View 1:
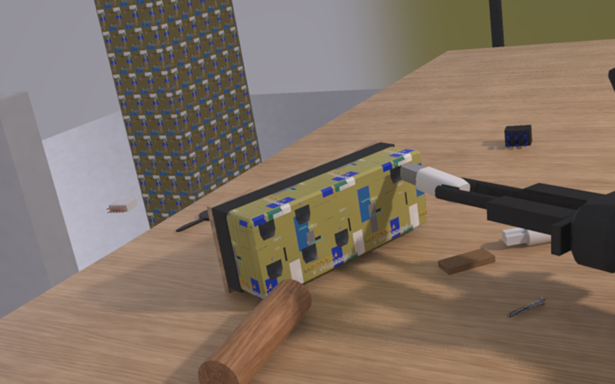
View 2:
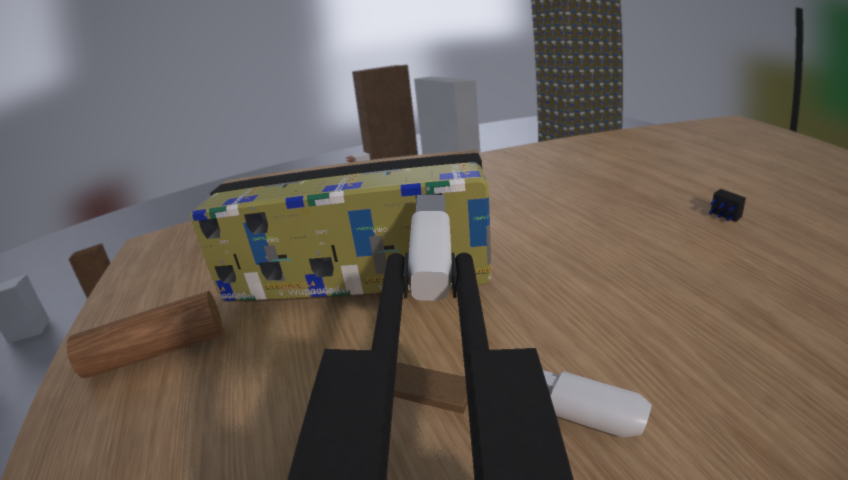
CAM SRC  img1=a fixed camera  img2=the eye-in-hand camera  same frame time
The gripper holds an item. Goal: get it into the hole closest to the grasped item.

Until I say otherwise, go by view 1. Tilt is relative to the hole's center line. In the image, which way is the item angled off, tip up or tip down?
Tip up
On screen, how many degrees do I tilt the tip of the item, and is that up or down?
8°, down
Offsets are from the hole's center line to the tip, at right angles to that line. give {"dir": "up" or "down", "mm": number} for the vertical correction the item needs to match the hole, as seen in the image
{"dir": "down", "mm": 3.7}
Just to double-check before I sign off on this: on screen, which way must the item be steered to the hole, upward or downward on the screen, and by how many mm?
Downward, 3.7 mm
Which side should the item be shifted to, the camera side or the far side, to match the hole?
The far side, 0.9 mm.
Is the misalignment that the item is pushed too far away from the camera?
No
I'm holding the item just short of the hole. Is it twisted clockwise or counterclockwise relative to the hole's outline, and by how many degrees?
Clockwise, 5 degrees.
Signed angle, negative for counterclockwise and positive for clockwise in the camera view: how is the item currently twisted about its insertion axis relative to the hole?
5°
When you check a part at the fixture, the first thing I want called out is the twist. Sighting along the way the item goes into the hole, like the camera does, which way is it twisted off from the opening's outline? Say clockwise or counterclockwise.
clockwise
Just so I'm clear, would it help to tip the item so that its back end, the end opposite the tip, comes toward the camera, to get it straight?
Yes
